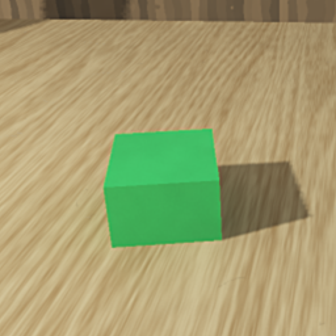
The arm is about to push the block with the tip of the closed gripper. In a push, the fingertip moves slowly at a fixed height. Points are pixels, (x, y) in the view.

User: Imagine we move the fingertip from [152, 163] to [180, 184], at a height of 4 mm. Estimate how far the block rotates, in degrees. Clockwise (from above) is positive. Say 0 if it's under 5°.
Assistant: 10
